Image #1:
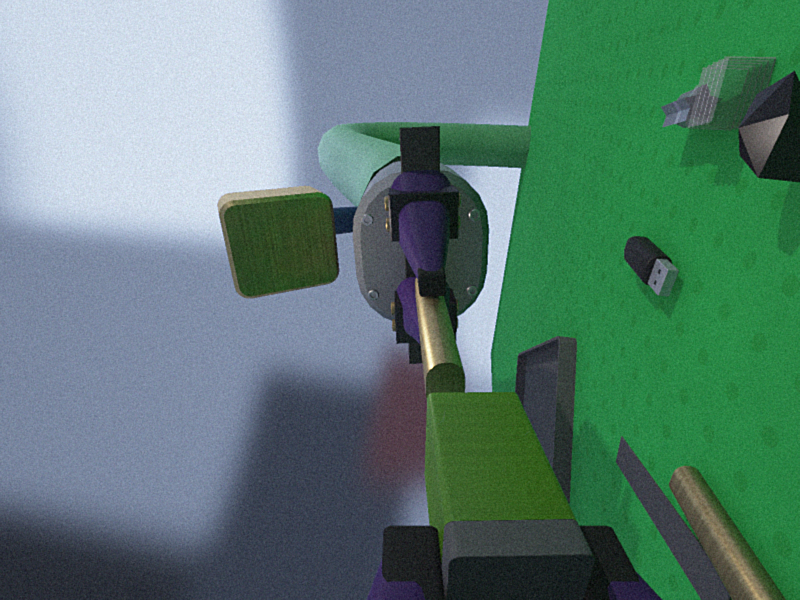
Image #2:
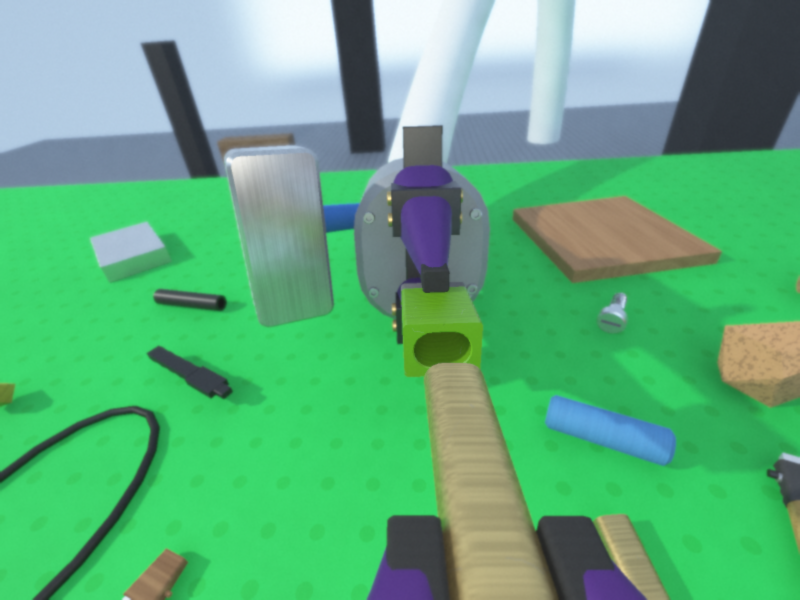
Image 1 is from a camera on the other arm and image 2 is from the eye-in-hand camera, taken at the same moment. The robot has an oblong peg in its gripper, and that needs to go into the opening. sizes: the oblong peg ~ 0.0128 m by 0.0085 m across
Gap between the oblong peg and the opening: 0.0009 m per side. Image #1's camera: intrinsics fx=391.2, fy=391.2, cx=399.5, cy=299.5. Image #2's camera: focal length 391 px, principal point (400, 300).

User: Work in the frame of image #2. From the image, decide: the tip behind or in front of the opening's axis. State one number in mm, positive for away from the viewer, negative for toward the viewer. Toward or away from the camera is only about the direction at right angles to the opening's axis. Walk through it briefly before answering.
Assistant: Image #2: tip at (453, 379), opening at (442, 350)
Image #1: tip at (445, 387), opening at (468, 437)
Let g be the gap along the axis, d the offset away from image #2's camera, and s the offset to the right in image #2
s ≈ 1.0 mm
In image #2 it looks 6.5 mm out along the axis: 0.53 g + 0.85 d - 0.01 s = 6.5
In image #1 it looks 10.9 mm out along the axis: 0.69 g - 0.32 d - 0.64 s = 10.9
Solving: g = 15.7 mm, d = -2.1 mm
Final answer: -2.1

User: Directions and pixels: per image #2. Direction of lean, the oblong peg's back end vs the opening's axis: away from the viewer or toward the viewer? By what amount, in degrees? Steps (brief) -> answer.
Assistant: If it were straight, the oblong peg would be seen about 36° from end-on
It's seen about 37° from end-on
Its back end leans 37 - 36 = 1° away from the viewer, so its tip points toward the viewer
Final answer: Away, 1°

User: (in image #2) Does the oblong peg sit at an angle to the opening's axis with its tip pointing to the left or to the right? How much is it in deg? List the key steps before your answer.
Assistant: Tip at (453, 379)
30 mm back along its center line: (480, 503)
If it were straight, that would be at (482, 501)
The difference has a component of 2.2 px to the left
At about 6.91 px/mm, that's 2.2 / 6.91 = 0.3 mm
Its back end leans asin(0.3 / 30) = 1° that way, so its tip points to the right
Final answer: Right, 1°

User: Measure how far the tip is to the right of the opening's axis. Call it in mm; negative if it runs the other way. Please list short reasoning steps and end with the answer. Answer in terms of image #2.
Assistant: Tip at (453, 379), opening at (442, 350)
Gap along the axis ≈ 15.6 mm
Pushed straight in, it lands at (444, 342)
Its miss has a component of 3.9 px to the right
Scale that way ≈ 3.97 px/mm
Offset = 3.9 / 3.97 = 1.0 mm
Final answer: +1.0

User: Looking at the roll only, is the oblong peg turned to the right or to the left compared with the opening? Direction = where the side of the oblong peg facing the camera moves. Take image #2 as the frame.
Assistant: Right

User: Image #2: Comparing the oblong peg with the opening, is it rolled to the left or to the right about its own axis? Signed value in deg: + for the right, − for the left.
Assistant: +3
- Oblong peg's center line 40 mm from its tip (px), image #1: (431, 308)
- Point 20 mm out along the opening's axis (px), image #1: (453, 373)
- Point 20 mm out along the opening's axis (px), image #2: (453, 401)
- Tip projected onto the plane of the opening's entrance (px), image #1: (456, 440)

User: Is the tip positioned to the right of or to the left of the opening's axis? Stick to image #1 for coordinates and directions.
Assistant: Left

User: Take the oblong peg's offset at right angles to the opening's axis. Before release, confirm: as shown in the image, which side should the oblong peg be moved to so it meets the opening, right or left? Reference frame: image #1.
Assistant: Right
